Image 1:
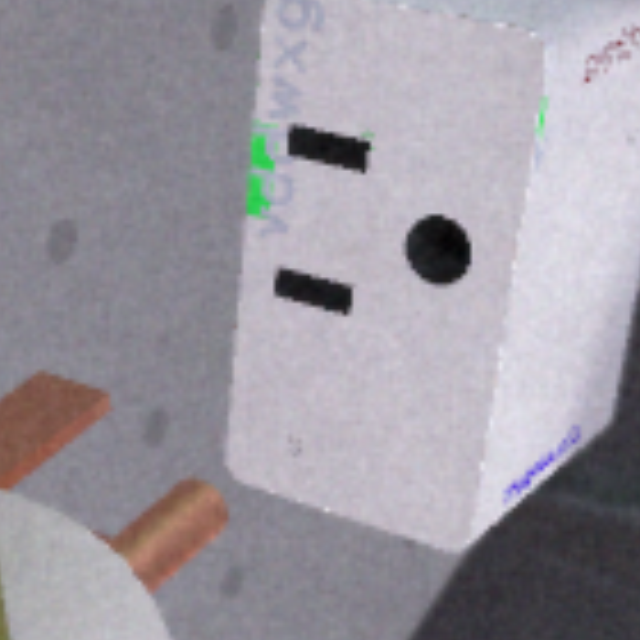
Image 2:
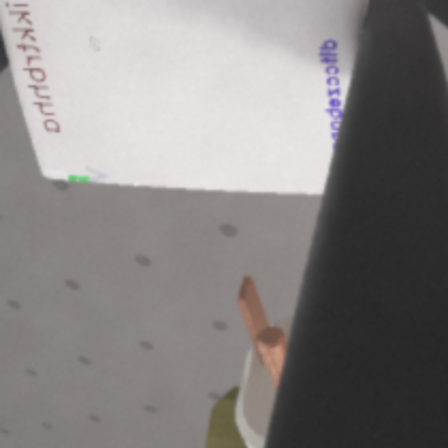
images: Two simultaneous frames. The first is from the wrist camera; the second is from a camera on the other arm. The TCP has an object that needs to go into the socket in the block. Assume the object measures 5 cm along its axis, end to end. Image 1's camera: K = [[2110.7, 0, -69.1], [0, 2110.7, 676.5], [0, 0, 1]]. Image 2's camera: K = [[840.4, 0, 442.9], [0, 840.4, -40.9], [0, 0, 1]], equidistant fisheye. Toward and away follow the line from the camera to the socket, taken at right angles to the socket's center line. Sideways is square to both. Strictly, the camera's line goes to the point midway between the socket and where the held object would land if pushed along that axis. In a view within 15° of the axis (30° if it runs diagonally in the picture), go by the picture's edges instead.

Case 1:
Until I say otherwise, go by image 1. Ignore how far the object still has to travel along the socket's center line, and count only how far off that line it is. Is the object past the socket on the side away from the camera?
Yes

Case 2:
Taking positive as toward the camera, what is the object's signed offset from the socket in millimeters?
-5.2 mm

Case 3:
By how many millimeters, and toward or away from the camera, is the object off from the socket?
5.2 mm away from the camera.

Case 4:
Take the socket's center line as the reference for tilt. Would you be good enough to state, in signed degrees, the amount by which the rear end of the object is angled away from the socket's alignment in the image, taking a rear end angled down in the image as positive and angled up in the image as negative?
+4.3°

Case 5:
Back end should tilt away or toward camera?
toward

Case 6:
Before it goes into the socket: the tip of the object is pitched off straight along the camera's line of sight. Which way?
Toward the lens

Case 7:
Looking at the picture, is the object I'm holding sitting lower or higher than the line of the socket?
lower

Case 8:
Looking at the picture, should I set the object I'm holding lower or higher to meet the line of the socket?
higher
